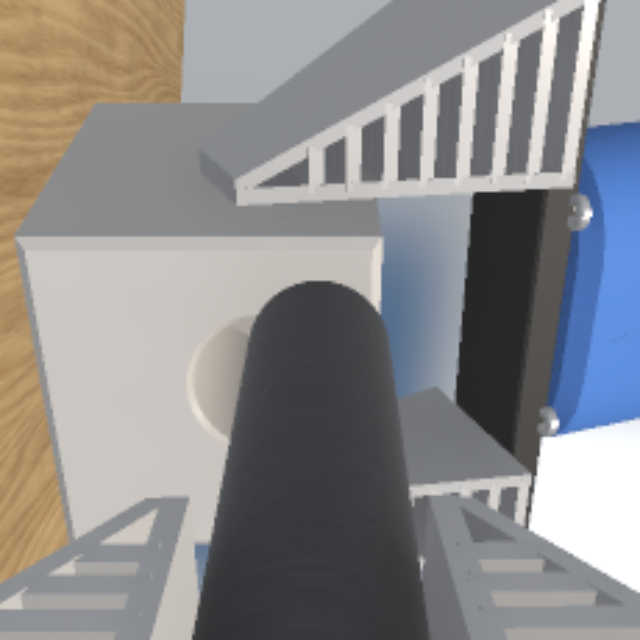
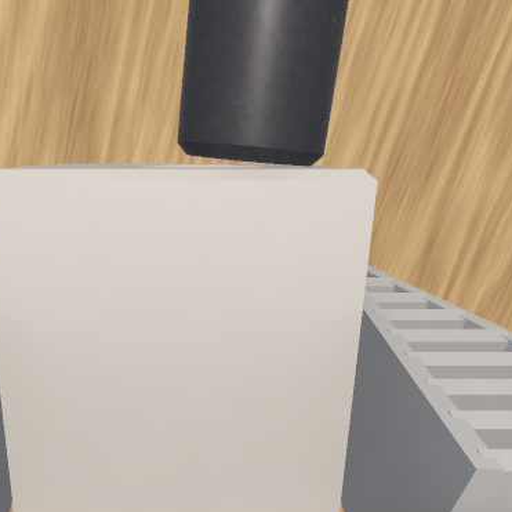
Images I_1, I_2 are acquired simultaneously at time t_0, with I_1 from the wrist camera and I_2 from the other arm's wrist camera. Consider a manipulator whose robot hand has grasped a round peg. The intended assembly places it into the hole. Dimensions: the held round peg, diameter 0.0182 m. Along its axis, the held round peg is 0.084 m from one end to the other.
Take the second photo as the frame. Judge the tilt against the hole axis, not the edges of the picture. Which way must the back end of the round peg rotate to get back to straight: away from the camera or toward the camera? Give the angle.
Toward the camera, 2°
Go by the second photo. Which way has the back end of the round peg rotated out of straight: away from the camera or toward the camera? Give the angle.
Away from the camera, 2°
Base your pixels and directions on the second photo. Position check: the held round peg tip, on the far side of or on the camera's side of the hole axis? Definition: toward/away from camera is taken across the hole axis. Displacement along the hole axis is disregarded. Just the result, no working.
Camera's side
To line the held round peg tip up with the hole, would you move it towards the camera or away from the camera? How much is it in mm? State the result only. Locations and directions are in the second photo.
7.0 mm away
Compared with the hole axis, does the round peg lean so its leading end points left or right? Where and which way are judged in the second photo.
Left
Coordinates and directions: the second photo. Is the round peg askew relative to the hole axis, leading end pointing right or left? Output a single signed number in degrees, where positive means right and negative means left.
-5
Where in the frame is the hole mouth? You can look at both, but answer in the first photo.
(262, 388)
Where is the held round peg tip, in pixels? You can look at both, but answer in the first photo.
(319, 348)
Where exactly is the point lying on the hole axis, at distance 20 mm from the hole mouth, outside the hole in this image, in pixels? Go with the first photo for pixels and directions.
(257, 464)
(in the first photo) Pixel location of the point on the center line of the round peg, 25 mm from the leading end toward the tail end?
(317, 425)
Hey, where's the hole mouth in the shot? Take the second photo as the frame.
(198, 166)
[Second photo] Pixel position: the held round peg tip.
(248, 160)
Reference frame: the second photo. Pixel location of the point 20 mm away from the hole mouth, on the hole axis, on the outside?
(200, 2)
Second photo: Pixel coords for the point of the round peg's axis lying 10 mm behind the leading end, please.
(258, 73)
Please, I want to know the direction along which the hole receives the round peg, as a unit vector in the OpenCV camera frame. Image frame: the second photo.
[0.00, 0.95, 0.31]
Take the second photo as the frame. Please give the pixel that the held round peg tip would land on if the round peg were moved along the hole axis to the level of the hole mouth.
(247, 167)
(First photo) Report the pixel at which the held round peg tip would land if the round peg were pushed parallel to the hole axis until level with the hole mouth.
(319, 346)
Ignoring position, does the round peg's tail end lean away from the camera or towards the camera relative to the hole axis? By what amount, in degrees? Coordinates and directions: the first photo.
5° towards
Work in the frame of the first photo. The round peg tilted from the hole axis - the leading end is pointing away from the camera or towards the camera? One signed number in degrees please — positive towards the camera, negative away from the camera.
-5
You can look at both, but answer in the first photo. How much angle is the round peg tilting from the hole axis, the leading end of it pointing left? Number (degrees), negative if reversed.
-1
